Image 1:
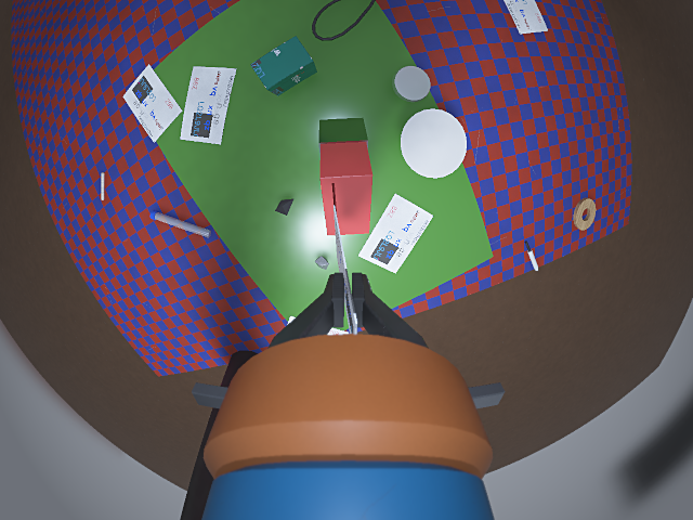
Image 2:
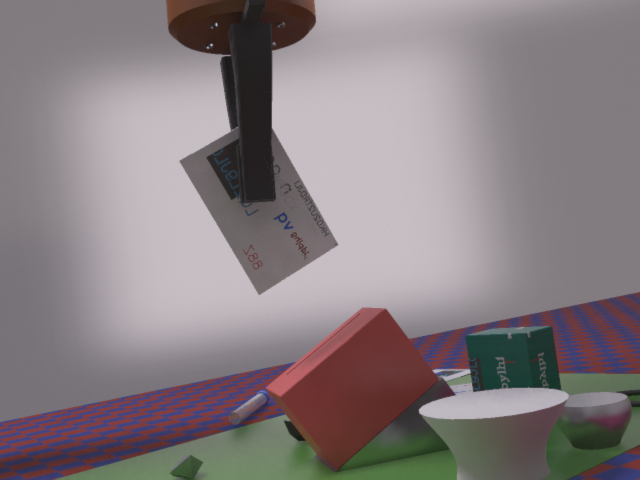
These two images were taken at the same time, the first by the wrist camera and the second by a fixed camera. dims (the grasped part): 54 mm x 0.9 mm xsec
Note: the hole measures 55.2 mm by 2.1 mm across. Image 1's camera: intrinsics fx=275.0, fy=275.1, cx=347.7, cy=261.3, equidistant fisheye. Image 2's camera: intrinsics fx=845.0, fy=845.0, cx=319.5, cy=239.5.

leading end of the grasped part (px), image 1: (335, 233)
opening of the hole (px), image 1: (335, 206)
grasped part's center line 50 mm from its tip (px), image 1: (346, 291)
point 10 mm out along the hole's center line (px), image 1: (335, 215)
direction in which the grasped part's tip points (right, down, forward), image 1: [-0.15, -0.77, 0.62]
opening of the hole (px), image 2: (323, 343)
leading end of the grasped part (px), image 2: (299, 269)
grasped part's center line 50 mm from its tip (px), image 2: (254, 193)
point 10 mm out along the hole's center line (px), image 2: (313, 329)
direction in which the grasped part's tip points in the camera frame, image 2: [0.49, 0.86, 0.17]
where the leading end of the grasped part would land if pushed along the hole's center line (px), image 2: (343, 327)
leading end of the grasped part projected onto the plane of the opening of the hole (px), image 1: (334, 194)

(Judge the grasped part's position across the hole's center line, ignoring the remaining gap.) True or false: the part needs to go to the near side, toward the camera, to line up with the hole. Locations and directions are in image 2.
True

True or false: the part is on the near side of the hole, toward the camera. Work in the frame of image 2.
False

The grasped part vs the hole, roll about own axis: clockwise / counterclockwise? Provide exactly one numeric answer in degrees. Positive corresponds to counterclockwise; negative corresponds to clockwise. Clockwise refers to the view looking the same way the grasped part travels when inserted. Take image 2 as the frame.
-1

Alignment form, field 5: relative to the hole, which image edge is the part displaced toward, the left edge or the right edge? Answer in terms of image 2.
Right edge

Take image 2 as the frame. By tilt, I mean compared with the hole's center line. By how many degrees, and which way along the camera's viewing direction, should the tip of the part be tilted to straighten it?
5° toward the camera

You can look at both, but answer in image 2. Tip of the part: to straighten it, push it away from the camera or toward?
Toward
